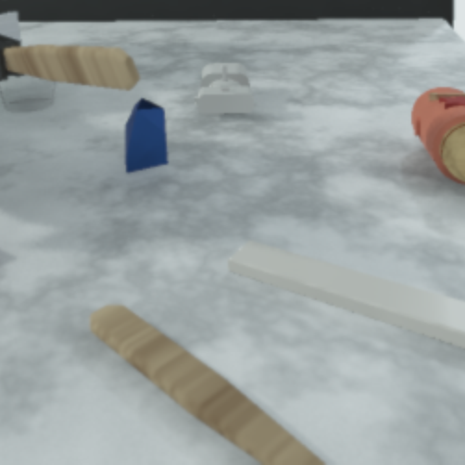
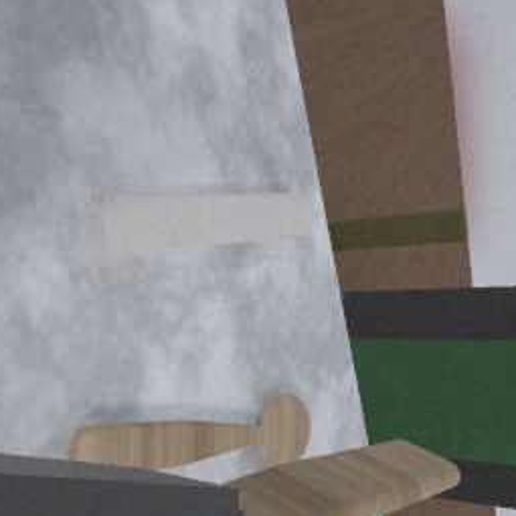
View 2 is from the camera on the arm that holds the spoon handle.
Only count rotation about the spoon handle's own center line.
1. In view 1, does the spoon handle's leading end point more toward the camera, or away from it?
Toward
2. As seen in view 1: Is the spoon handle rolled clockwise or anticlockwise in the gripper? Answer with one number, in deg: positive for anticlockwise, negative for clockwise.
+18
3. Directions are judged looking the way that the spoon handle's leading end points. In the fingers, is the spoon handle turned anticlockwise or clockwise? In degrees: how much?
18° clockwise
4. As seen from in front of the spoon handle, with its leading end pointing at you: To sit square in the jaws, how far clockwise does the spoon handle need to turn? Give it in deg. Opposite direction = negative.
+18
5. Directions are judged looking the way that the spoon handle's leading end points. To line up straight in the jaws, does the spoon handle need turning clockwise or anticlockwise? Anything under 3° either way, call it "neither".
Anticlockwise
